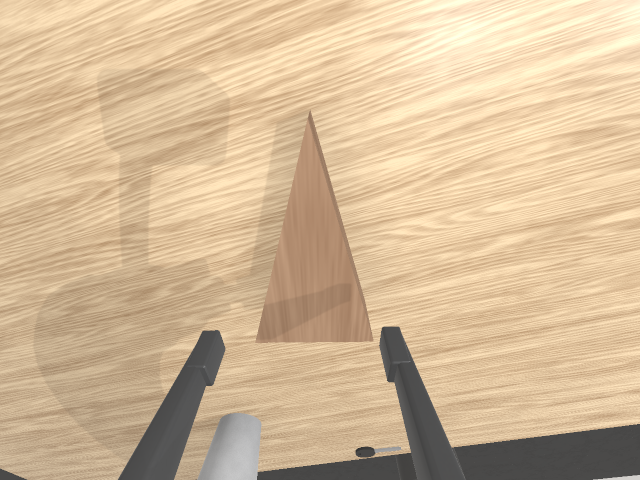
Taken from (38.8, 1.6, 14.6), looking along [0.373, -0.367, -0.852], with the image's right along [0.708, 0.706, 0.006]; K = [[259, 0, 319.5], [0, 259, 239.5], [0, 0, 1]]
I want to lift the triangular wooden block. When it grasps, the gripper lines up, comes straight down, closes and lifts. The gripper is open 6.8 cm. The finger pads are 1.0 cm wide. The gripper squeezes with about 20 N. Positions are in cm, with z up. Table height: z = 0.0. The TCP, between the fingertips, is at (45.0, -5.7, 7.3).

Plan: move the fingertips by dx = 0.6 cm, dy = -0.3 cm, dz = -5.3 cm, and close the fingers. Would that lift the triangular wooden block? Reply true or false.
true

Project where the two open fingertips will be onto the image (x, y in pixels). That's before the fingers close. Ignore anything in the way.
(254, 273) and (364, 270)

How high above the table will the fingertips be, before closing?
2.0 cm
